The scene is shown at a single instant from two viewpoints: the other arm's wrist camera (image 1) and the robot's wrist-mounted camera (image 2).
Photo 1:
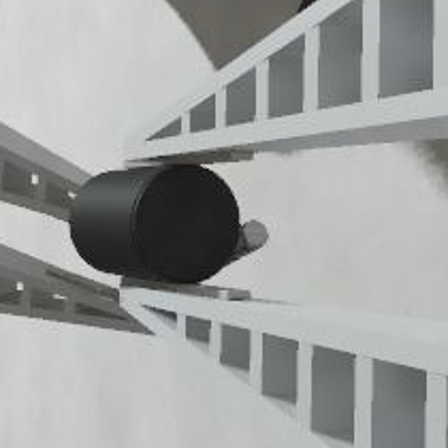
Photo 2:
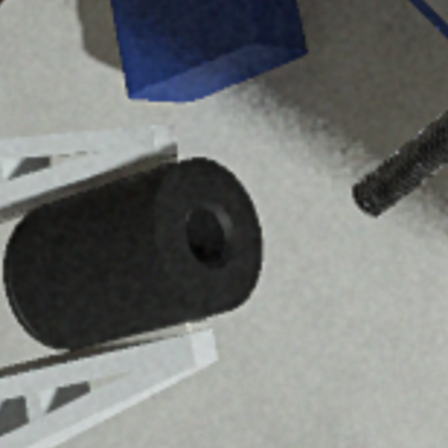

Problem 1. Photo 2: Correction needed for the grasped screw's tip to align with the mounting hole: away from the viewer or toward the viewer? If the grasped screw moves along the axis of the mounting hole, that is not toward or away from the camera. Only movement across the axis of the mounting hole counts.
Toward
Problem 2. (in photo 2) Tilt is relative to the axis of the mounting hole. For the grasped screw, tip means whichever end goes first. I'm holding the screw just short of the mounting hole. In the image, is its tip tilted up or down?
Down
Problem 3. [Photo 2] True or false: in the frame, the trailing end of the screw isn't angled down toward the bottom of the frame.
True
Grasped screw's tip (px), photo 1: (256, 233)
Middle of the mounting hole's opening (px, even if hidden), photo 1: (116, 222)
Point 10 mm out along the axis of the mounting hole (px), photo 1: (94, 221)
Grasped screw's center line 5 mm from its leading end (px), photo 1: (243, 240)
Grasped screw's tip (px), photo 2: (365, 201)
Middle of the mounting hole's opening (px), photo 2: (210, 234)
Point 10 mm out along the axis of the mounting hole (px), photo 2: (271, 216)
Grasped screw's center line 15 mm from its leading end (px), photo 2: (439, 143)
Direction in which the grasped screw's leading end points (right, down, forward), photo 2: [-0.69, 0.59, 0.42]
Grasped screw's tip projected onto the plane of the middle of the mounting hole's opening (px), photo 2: (356, 203)
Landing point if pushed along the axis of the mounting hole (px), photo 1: (261, 233)
